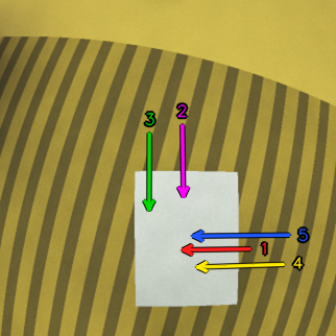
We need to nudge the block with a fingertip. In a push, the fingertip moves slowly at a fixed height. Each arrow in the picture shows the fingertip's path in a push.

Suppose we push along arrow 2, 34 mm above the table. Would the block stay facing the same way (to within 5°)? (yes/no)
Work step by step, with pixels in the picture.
The push goes from (182, 125) to (183, 196).
In the picture, it goes mostly down.
The center of mass is at (182, 236).
The push's line passes through the center of mass.
Pushing down, through the center of mass, slides it with almost no turn.
Answer: yes
